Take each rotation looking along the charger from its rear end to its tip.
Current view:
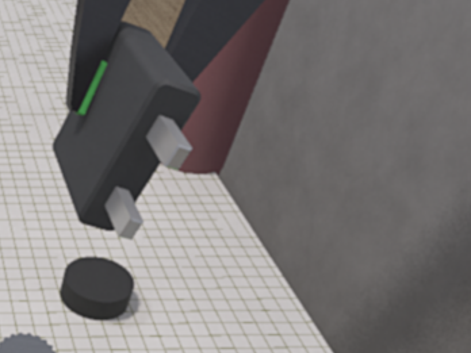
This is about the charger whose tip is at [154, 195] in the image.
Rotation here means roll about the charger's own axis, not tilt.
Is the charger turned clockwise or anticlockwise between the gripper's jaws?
Clockwise
